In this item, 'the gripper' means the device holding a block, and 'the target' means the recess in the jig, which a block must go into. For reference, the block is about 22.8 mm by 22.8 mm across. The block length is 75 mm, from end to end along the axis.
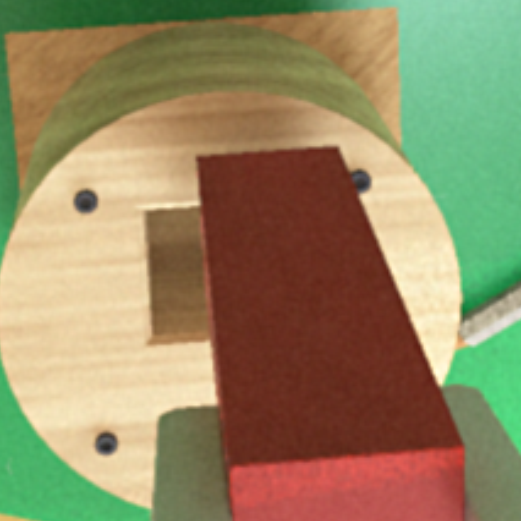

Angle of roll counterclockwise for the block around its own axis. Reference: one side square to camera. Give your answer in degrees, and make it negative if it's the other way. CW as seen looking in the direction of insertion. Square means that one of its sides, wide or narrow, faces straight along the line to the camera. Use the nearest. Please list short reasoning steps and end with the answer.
Across its tip, its midline runs from (200, 220) to (340, 209)
Square to the camera, that would run from (202, 231) to (339, 199)
So it's rolled about 9° clockwise
=> -9

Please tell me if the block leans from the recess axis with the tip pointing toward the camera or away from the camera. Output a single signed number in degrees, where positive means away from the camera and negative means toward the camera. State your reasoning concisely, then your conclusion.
Tip at (270, 215)
50 mm back along its center line: (314, 401)
If it were straight, that would be at (316, 383)
The difference has a component of 17.5 px away from the camera
At about 7.51 px/mm, that's 17.5 / 7.51 = 2.3 mm
Its back end leans asin(2.3 / 50) = 3° that way, so its tip points toward the camera
=> -3

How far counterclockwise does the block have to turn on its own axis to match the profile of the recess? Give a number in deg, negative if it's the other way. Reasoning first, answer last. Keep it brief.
Across its tip, its midline runs from (200, 220) to (340, 209)
Matched to the recess, that would run from (200, 220) to (340, 210)
So it's rolled about 0°
=> 0

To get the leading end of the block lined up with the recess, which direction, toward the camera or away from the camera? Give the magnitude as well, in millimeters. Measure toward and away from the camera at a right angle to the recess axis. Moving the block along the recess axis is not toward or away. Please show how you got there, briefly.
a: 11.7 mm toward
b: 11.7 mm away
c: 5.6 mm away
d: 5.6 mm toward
Tip at (270, 215), recess at (215, 271)
Gap along the axis ≈ 8.0 mm
Pushed straight in, it lands at (265, 196)
Its miss has a component of 64.1 px toward the camera
Scale that way ≈ 5.47 px/mm
Offset = 64.1 / 5.47 = 11.7 mm
=> b

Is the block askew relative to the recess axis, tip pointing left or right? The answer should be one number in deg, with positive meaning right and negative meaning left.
1

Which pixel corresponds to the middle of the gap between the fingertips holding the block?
(318, 409)

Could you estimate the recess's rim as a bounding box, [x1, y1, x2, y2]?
[142, 202, 286, 339]

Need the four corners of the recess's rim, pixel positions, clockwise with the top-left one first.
(142, 212), (280, 202), (286, 328), (151, 339)

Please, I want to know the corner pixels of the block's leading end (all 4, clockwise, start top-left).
(195, 155), (338, 144), (342, 273), (204, 283)

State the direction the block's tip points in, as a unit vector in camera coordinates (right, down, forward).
[-0.04, -0.26, 0.97]
